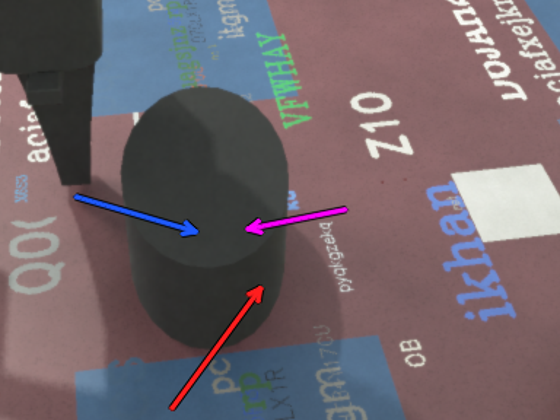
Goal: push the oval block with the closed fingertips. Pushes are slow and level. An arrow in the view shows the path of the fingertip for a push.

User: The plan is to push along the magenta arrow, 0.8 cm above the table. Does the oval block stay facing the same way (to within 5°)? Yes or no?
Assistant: Yes
